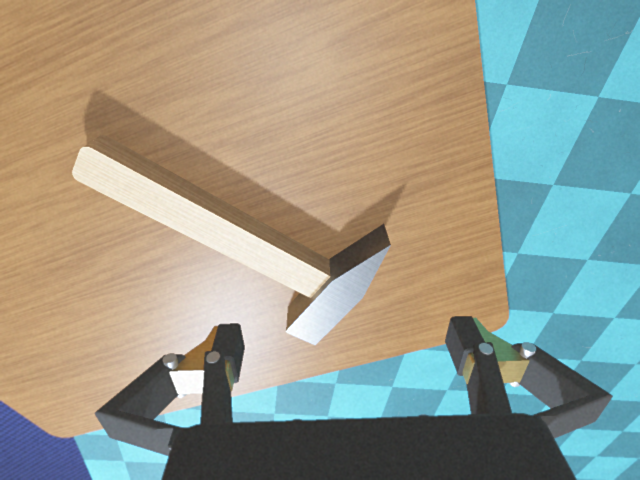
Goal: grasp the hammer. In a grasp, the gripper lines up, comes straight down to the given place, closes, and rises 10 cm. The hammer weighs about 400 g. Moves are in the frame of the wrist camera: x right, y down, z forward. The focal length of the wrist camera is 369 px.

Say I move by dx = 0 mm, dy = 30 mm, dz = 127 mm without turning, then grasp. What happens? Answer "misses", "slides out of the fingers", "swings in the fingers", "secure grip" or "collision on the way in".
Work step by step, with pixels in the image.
Open fingertips: [278, 332] and [388, 328]
Their height above the table: 11 mm
Way in: clear.
The fingers overlap it by 14 mm from their tips.
They meet a corner or a slope.
That's too steep for friction to hold.
Answer: slides out of the fingers
